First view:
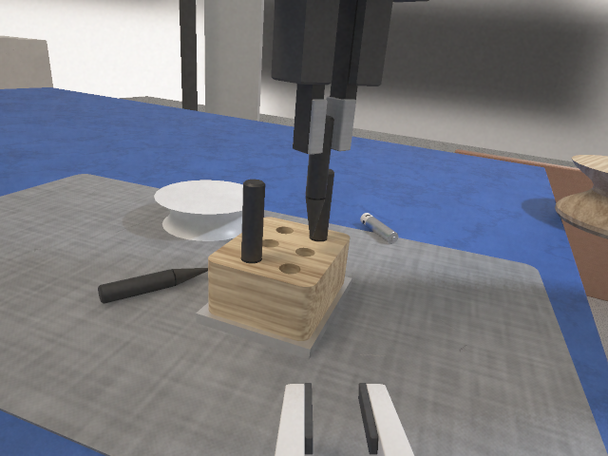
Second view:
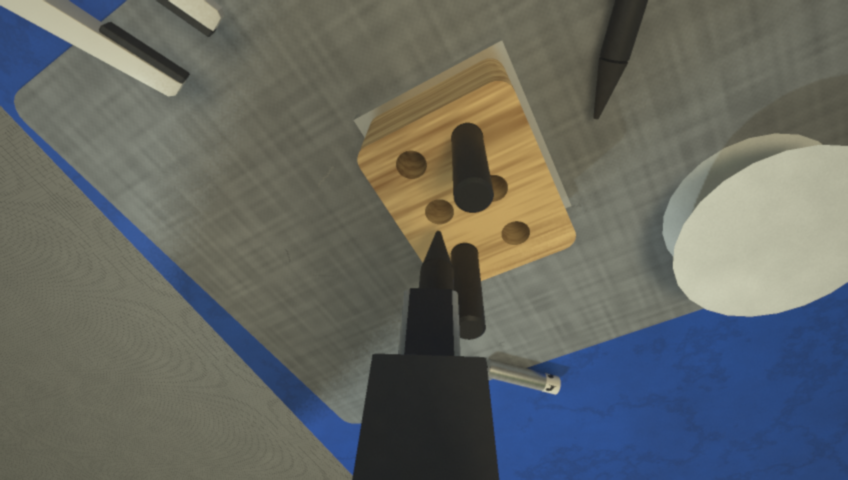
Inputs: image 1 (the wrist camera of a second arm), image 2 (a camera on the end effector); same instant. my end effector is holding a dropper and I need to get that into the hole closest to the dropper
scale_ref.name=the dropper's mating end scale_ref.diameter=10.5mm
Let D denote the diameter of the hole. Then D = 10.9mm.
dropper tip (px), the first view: (311, 235)
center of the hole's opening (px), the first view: (305, 252)
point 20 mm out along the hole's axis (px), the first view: (308, 218)
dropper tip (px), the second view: (438, 232)
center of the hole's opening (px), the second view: (439, 212)
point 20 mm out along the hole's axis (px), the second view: (439, 242)
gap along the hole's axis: 9.0 mm
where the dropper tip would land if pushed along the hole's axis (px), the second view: (438, 219)
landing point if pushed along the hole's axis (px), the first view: (310, 250)
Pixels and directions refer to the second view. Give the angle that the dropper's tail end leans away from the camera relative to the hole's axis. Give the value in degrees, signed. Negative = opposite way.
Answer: 0
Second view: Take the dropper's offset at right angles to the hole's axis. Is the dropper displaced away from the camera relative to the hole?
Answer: Yes
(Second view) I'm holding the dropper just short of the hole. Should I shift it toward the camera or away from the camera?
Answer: I should shift it toward the camera.
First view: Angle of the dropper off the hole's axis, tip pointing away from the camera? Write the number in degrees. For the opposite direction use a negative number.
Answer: 1
